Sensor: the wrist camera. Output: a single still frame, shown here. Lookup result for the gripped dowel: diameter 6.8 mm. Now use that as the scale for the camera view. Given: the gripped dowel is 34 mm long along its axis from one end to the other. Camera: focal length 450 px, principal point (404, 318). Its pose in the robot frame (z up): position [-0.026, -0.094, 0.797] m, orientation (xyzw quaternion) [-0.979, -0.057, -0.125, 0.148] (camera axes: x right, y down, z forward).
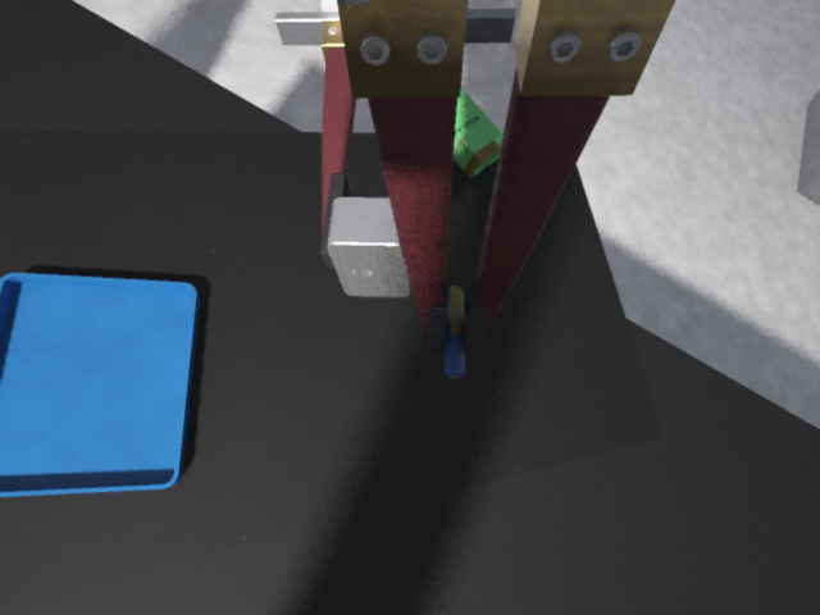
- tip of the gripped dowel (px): (453, 289)
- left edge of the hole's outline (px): (352, 272)
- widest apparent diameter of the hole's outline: 20 px
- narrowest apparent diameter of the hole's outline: 9 px
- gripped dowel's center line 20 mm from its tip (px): (454, 338)
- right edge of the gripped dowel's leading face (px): (460, 289)
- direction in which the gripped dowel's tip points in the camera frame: [0.04, -0.89, 0.45]

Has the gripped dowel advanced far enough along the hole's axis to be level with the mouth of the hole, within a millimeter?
yes
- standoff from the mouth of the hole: 0.3 mm
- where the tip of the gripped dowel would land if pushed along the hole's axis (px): (453, 288)
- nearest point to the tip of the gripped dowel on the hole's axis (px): (362, 273)

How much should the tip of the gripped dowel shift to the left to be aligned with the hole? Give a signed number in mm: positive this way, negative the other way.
33.7

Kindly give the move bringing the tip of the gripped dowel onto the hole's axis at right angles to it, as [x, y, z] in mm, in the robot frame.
[-34.8, 0.0, 0.2]

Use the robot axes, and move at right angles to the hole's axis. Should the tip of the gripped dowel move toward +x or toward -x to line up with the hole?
-x

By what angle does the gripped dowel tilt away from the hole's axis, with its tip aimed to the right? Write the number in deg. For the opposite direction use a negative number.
-1

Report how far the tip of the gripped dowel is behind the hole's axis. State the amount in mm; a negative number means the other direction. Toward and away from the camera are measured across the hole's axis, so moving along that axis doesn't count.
8.9
